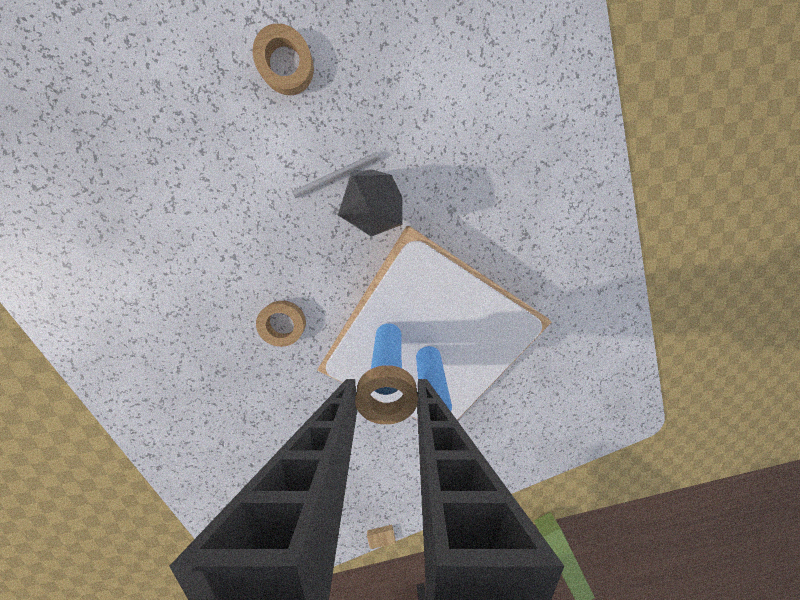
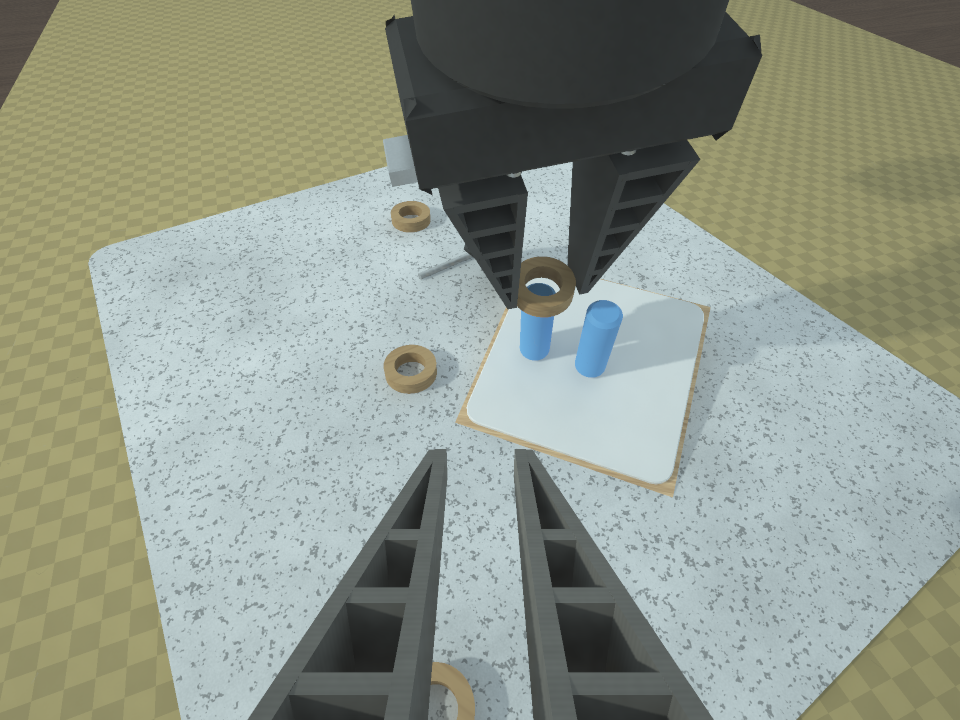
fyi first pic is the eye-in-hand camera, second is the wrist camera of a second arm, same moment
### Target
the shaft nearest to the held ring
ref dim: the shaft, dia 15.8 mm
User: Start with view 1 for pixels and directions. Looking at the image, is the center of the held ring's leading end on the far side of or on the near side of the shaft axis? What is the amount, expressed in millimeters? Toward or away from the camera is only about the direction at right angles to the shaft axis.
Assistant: far side, 0.8 mm
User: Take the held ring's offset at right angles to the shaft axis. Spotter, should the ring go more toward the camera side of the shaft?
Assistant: Yes
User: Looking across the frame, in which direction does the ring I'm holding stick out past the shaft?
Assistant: To the right.
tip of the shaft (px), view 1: (385, 384)
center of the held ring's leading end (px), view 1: (386, 389)
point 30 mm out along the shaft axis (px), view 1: (381, 438)
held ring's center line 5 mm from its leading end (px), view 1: (386, 396)
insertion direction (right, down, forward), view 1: [-0.01, -0.39, 0.92]
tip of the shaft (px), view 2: (539, 293)
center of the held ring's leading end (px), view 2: (541, 292)
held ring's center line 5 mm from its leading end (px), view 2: (543, 285)
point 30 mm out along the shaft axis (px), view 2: (543, 246)
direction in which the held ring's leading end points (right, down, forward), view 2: [0.01, 0.49, 0.87]
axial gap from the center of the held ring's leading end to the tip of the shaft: 2.1 mm
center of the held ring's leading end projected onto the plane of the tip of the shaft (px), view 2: (541, 295)
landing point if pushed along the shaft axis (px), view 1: (387, 386)
